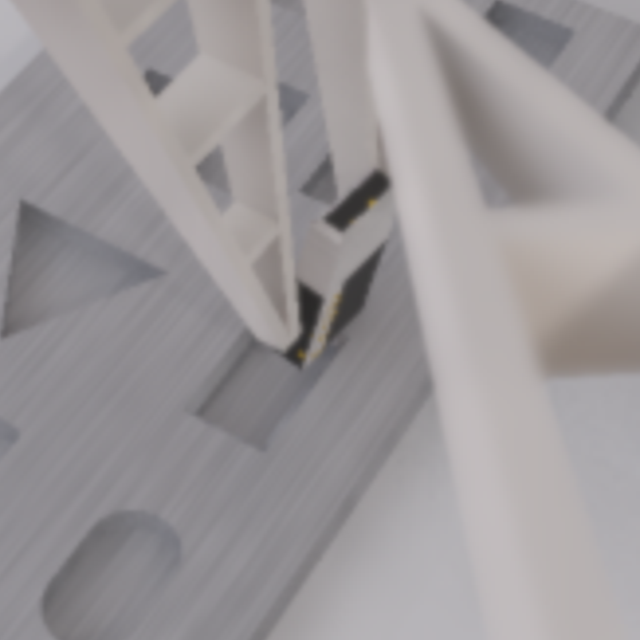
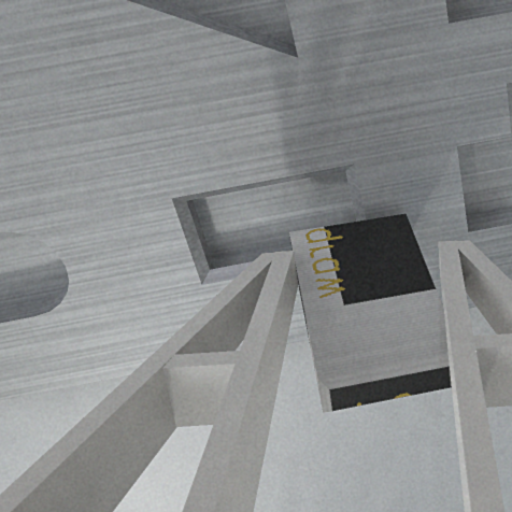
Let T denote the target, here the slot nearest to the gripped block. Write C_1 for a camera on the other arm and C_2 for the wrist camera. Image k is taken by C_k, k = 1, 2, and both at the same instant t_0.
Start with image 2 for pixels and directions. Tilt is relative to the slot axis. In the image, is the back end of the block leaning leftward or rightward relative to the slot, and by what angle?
Rightward, 6°

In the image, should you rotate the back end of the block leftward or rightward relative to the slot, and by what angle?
Leftward, 6°

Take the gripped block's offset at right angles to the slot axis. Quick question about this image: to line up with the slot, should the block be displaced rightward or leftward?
It should be displaced leftward.

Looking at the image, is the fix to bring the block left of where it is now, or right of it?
The fix is to bring it left.

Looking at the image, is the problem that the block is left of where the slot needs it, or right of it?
It's right of it.

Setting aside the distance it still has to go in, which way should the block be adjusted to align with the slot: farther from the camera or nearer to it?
Nearer

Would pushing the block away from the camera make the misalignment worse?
Yes

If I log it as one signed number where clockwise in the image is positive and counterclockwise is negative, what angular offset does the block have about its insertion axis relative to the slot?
6°

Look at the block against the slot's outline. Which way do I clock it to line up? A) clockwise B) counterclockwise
B

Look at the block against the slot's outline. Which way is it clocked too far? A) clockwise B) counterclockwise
A

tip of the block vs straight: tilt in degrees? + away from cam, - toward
-6°
